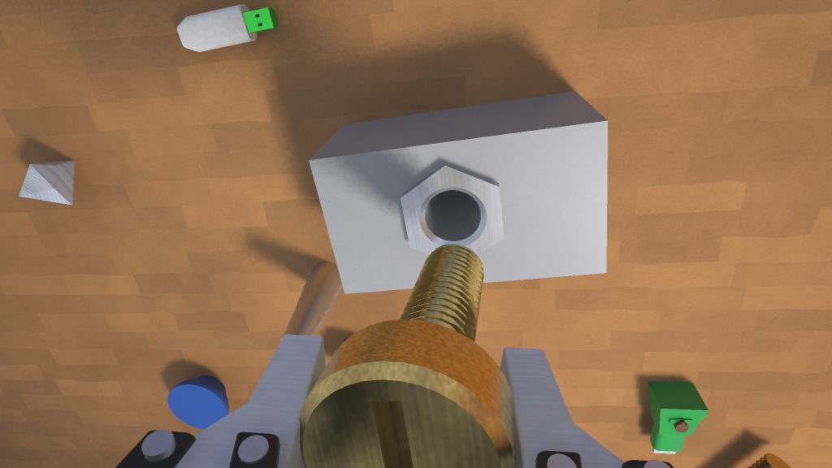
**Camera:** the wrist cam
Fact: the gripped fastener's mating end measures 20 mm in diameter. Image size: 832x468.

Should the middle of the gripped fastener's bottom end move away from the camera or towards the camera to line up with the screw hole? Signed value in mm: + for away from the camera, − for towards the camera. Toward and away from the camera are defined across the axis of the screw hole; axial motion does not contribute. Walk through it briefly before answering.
Tip at x=454, y=270, screw hole at x=452, y=218
Gap along the axis ≈ 29.2 mm
Pushed straight in, it lands at x=456, y=230
Its miss has a component of 11.8 px away from the camera
Scale that way ≈ 2.38 px/mm
Offset = 11.8 / 2.38 = 5.0 mm
So: -5.0

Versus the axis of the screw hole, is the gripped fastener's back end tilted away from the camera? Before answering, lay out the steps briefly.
Tip at x=454, y=270
50 mm back along its center line: x=428, y=359
If it were straight, that would be at x=447, y=383
The difference has a component of 19.9 px towards the camera
At about 3.33 px/mm, that's 19.9 / 3.33 = 6.0 mm
Its back end leans asin(6.0 / 50) = 7° that way, so its tip points away from the camera
So: No

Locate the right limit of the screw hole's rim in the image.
x=481, y=220

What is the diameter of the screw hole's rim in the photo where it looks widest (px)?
57 px

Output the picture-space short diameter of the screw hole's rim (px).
51 px

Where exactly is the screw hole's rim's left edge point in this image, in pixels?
x=424, y=216

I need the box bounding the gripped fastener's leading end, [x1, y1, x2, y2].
[426, 244, 482, 295]

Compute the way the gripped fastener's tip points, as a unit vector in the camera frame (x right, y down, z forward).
[0.20, -0.32, 0.93]

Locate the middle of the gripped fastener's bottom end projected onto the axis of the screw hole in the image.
x=449, y=256
